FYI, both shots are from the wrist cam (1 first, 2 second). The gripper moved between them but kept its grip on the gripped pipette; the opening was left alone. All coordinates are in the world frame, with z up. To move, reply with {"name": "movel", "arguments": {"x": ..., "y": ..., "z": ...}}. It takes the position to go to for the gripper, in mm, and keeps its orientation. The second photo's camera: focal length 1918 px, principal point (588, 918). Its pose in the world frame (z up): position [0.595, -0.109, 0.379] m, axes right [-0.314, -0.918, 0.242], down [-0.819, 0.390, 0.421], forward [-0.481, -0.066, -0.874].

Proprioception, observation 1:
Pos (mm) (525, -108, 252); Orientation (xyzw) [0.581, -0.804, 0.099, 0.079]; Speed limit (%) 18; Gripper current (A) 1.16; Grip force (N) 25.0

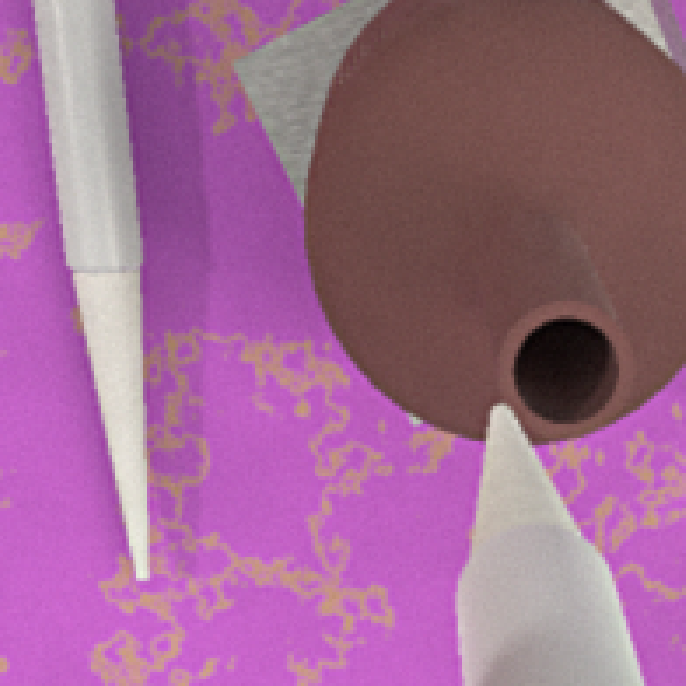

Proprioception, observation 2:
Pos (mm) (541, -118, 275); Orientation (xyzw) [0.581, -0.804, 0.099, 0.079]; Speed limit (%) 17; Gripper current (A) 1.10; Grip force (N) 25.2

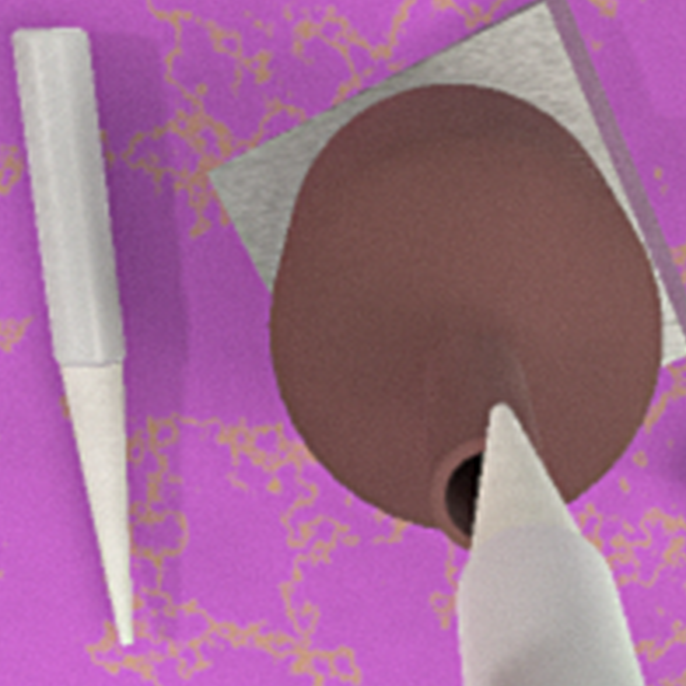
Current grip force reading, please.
25.2 N

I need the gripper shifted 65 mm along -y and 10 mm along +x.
{"name": "movel", "arguments": {"x": 551, "y": -183, "z": 275}}
